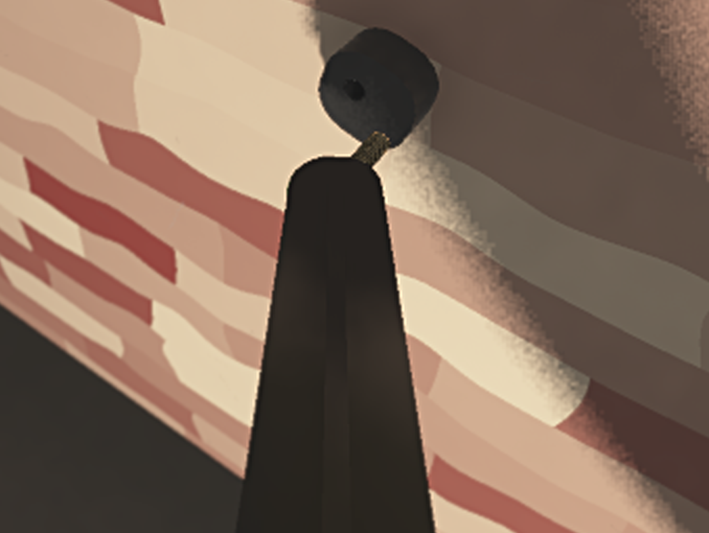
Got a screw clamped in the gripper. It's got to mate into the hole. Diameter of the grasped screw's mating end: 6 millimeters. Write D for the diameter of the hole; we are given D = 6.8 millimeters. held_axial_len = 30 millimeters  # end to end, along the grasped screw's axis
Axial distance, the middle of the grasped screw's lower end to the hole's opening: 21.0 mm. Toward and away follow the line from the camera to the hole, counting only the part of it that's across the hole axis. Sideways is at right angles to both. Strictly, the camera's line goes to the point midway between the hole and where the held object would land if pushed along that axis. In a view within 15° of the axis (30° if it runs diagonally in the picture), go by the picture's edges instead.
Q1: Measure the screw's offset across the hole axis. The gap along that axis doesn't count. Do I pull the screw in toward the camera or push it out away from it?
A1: Push it out away from the camera, 15 mm.
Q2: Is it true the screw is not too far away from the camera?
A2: Yes
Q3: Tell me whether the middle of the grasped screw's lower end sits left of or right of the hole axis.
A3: right
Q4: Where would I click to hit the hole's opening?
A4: (354, 90)
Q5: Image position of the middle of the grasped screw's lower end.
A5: (380, 141)
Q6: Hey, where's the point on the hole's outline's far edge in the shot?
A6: (348, 96)
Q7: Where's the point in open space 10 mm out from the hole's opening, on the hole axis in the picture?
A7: (334, 108)
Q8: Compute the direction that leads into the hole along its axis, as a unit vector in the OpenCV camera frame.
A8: [0.53, -0.53, 0.66]
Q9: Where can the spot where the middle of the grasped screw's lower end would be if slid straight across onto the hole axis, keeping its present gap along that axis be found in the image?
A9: (312, 130)
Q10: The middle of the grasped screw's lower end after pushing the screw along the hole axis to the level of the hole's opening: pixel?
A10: (419, 98)
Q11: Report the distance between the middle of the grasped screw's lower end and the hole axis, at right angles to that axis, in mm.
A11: 21 mm
